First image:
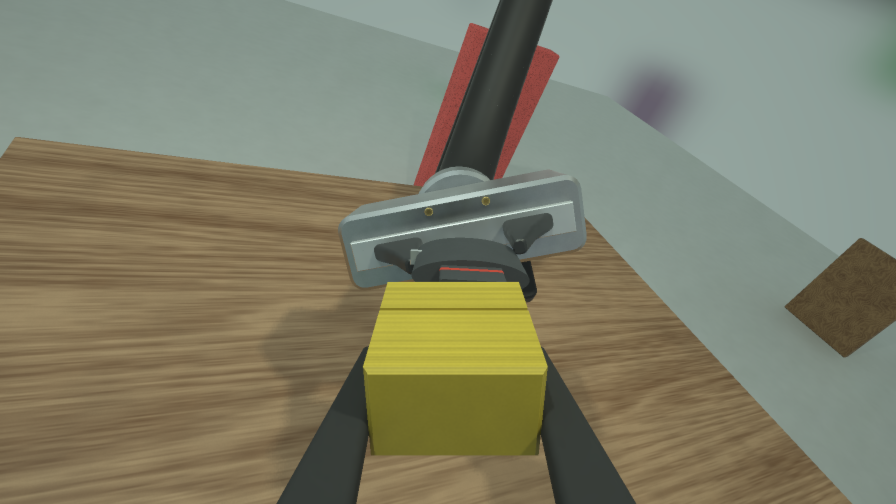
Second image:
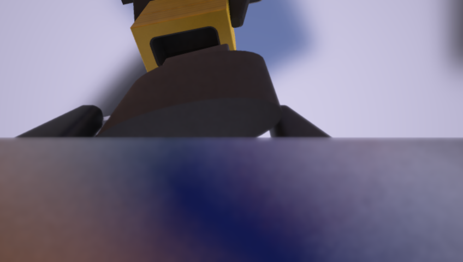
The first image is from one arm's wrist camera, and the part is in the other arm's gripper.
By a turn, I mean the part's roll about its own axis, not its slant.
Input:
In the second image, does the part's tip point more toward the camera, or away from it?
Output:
away
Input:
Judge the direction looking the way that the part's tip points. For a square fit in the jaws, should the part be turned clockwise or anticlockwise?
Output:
clockwise
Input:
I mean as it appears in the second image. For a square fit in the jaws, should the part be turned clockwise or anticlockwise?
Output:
clockwise
